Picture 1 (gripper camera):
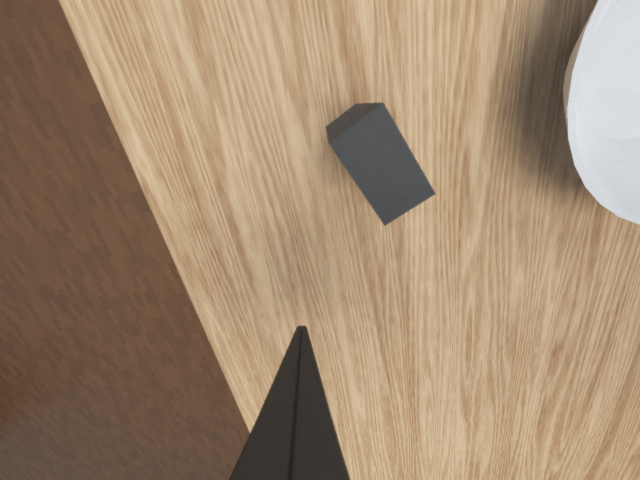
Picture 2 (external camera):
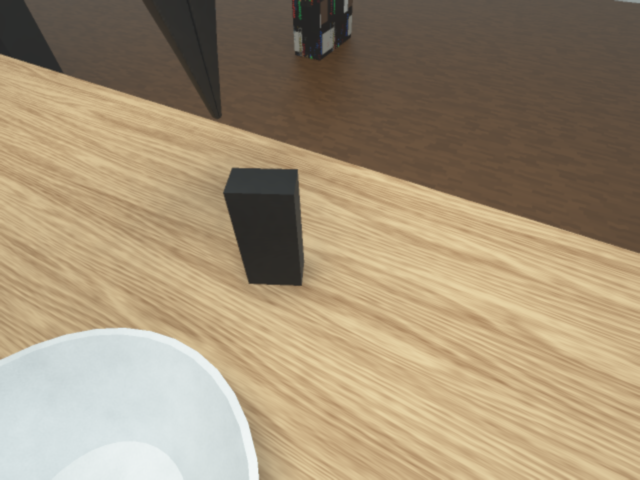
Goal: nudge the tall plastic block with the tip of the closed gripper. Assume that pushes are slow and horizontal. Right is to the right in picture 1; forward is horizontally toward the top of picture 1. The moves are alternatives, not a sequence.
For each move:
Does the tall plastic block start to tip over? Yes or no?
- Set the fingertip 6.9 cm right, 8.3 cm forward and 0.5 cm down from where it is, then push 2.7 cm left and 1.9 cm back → Yes
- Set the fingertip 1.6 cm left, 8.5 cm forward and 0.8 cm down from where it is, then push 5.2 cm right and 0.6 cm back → Yes
